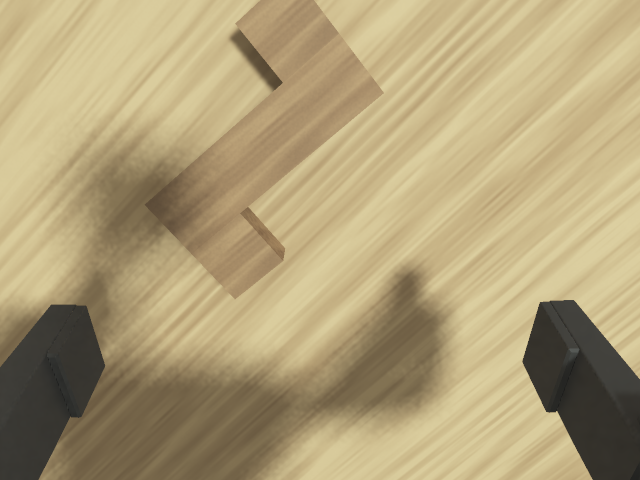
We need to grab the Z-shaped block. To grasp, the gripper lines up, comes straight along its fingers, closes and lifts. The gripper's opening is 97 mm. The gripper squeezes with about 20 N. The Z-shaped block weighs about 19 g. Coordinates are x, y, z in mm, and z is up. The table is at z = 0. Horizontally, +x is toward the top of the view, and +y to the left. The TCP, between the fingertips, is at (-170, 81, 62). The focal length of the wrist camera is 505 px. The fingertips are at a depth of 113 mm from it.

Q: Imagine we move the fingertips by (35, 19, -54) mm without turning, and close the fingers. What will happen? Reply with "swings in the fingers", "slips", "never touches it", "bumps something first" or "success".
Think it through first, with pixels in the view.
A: Open fingertips: (92, 149) and (410, 147)
Their height above the table: 8 mm
Way in: clear.
The fingers overlap it by 7 mm from their tips.
Width at the pads: 52 mm
Once gripped, the pads press on it head-on.
Weight: about 19 g
Center of mass: (262, 147)
The pads can hold that.
Answer: success

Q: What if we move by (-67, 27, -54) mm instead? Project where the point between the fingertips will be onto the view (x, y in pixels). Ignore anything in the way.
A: (240, 432)

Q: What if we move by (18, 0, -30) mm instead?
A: (314, 223)

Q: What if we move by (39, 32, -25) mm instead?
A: (183, 146)

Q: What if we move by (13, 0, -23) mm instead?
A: (314, 249)

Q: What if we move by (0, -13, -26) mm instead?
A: (361, 288)
